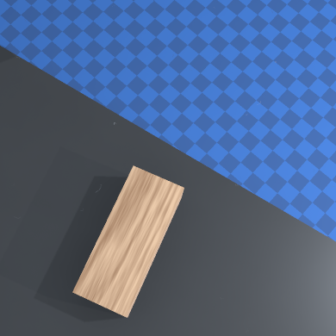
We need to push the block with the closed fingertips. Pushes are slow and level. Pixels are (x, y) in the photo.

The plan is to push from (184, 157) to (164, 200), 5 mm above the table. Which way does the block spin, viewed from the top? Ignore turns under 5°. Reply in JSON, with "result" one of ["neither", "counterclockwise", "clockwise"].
{"result": "neither"}
